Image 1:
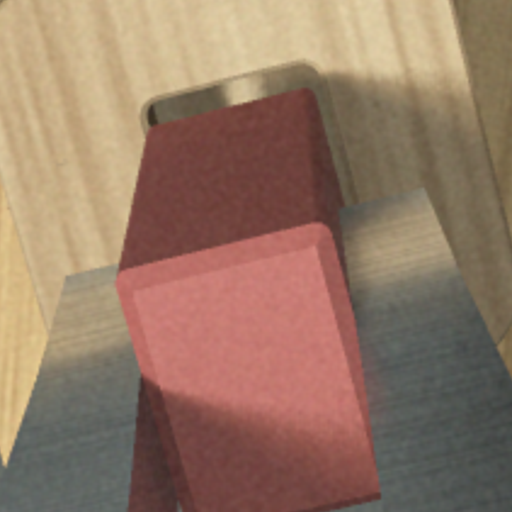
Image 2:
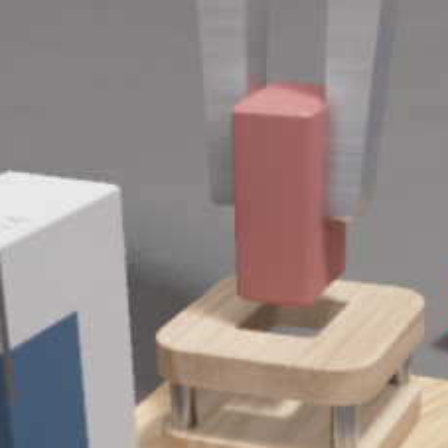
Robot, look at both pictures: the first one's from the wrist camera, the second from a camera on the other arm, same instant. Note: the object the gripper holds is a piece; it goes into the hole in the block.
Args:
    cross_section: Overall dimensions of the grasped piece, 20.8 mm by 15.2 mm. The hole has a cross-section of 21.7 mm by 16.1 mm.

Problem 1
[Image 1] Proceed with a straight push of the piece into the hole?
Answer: Yes. It's lined up and straight, so push it straight in.
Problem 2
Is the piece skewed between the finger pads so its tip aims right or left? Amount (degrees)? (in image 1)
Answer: 0°
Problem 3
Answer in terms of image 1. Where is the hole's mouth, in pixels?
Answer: (259, 195)
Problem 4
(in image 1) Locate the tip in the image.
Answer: (258, 213)
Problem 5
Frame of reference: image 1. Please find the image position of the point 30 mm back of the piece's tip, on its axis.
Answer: (258, 354)
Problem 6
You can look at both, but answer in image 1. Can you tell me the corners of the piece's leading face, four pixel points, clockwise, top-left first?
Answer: (159, 133), (303, 96), (355, 292), (214, 326)
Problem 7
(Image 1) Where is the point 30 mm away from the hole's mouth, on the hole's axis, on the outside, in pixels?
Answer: (258, 327)
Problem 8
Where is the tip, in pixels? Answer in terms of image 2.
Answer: (292, 287)
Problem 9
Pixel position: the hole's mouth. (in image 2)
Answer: (292, 313)
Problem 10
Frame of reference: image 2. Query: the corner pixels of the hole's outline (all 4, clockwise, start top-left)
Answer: (233, 327), (274, 290), (350, 299), (312, 337)
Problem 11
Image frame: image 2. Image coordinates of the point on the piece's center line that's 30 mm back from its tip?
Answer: (290, 129)
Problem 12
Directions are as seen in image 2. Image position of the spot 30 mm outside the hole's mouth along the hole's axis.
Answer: (291, 157)
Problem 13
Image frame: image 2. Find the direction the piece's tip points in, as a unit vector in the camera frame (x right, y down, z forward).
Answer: [0.02, 0.86, 0.51]
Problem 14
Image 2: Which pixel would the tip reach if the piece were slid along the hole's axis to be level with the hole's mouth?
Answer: (292, 313)
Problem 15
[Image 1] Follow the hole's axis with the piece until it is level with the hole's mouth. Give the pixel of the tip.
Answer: (258, 194)
